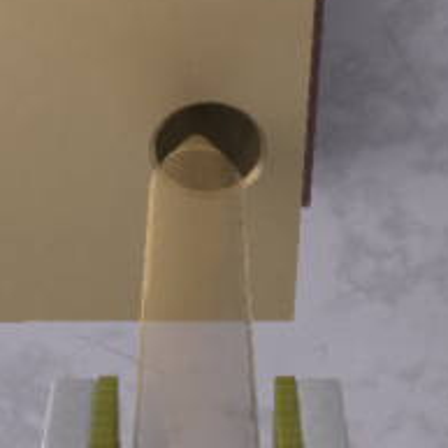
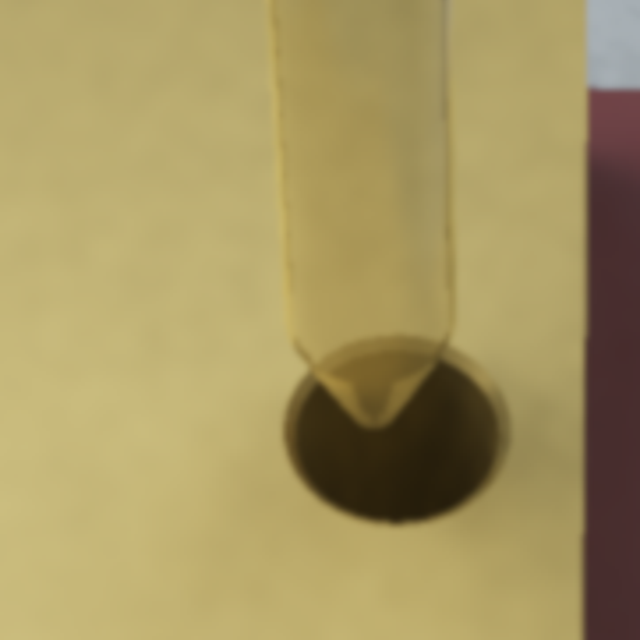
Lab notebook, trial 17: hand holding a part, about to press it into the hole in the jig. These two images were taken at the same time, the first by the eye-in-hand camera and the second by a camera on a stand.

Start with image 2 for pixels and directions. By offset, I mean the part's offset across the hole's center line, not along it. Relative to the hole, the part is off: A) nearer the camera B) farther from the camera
B

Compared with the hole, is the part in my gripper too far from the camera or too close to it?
It's too far from the camera.
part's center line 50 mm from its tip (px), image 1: [196, 389]
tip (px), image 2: [374, 411]
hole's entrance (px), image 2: [397, 429]
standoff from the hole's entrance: 0.3 mm

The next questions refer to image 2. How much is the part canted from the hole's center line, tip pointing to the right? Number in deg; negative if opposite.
1
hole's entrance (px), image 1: [208, 151]
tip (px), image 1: [196, 144]
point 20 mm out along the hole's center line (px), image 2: [397, 284]
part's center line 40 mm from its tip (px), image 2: [361, 72]
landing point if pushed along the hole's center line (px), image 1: [196, 143]

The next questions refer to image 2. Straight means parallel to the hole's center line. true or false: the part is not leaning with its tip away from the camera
true

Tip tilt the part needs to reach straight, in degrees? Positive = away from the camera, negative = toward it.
+4°

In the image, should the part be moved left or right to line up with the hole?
Right

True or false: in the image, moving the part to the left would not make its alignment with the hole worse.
False
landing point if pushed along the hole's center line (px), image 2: [374, 413]

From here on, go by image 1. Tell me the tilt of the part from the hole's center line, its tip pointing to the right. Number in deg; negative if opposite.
1
